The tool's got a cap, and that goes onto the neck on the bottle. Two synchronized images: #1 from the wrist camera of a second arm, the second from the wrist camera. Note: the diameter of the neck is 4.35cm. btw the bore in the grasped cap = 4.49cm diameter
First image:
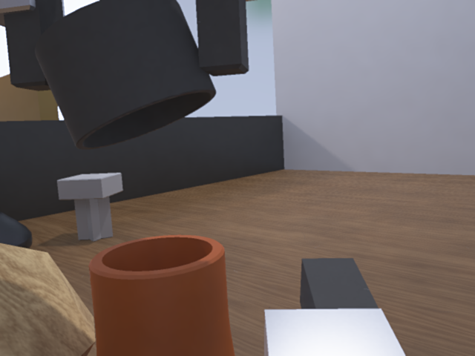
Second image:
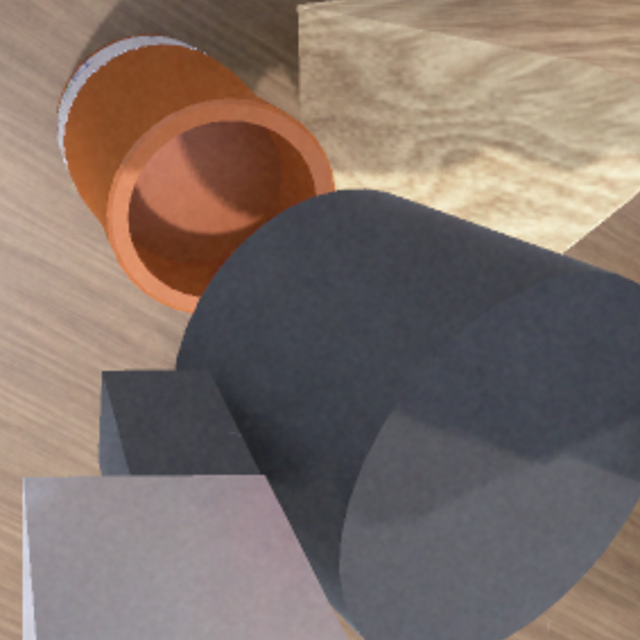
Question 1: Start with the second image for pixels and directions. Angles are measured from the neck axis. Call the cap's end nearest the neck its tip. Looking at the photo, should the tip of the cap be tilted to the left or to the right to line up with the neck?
To the right.
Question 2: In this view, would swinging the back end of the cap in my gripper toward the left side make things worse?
No
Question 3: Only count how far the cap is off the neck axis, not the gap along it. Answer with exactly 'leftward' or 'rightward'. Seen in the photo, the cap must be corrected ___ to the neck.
leftward
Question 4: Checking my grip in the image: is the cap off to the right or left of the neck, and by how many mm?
Right, 2.4 mm
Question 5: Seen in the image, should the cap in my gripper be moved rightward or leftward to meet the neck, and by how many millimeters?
Leftward, 2.4 mm
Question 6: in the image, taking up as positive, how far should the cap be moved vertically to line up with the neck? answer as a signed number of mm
+6.5 mm
